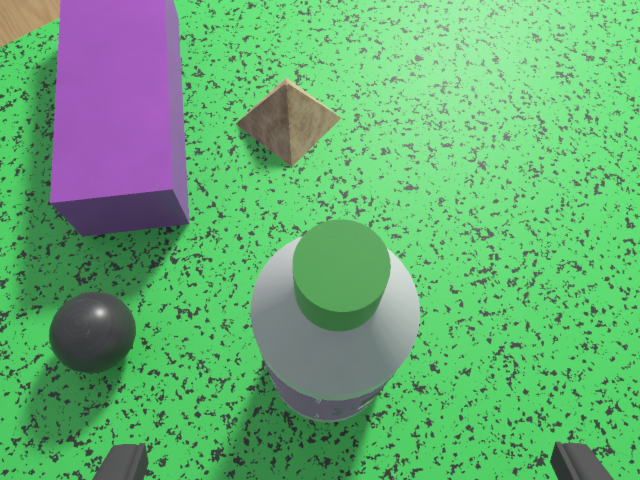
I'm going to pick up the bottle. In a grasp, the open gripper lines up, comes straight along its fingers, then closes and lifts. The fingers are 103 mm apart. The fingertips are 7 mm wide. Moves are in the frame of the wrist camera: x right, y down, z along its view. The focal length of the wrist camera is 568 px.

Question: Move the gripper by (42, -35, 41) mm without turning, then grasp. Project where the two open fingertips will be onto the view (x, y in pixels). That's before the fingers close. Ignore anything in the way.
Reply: (315, 297) and (629, 298)

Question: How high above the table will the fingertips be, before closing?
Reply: 125 mm

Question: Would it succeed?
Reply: No

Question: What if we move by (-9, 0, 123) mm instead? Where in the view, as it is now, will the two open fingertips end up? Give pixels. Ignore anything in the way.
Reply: (208, 354) and (426, 354)

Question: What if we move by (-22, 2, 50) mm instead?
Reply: (128, 402) and (428, 401)

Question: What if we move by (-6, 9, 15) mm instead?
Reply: (141, 463) and (507, 462)
